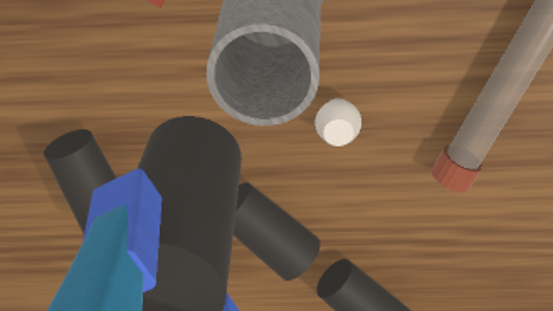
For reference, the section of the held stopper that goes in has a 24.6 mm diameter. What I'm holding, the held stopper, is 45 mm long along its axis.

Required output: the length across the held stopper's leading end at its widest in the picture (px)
96
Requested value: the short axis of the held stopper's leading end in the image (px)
75
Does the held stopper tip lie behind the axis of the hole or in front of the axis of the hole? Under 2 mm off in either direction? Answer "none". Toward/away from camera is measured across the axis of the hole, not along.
behind
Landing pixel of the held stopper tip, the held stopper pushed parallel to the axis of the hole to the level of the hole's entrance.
[206, 103]
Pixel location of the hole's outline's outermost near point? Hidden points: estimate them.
[271, 32]
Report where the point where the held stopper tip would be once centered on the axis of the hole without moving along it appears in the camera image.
[255, 127]
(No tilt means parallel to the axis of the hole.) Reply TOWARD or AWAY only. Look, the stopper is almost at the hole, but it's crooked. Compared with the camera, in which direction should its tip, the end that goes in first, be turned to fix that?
AWAY
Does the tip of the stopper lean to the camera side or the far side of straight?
It leans to the camera side, by 4.8°.
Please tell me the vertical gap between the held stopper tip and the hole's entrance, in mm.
25.6
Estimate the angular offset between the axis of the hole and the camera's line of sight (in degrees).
27.4
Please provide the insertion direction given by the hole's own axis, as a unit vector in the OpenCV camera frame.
[0.04, -0.57, 0.82]
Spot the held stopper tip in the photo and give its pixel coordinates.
[194, 155]
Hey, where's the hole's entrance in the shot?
[262, 76]
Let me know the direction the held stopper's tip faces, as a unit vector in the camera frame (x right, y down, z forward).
[0.07, -0.64, 0.77]
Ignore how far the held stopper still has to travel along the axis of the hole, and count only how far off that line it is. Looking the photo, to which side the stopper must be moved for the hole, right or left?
Right
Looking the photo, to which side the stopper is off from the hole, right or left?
Left
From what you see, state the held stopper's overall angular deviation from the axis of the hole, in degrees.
4.8
